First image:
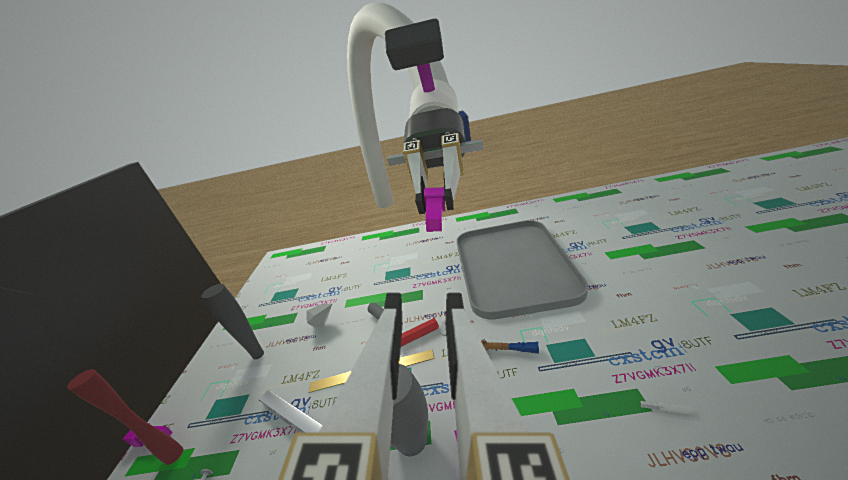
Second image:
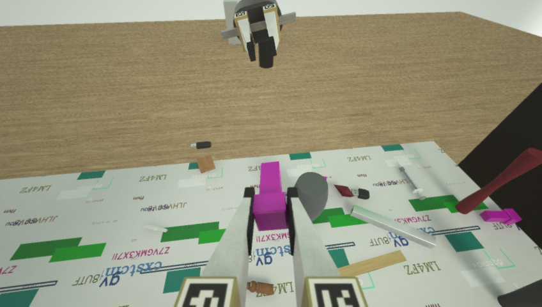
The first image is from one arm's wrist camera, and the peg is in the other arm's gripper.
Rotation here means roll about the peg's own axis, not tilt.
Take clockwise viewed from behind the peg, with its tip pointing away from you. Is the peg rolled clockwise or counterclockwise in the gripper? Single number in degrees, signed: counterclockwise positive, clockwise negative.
+8
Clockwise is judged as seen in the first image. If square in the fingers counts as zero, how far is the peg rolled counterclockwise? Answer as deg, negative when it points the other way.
-8
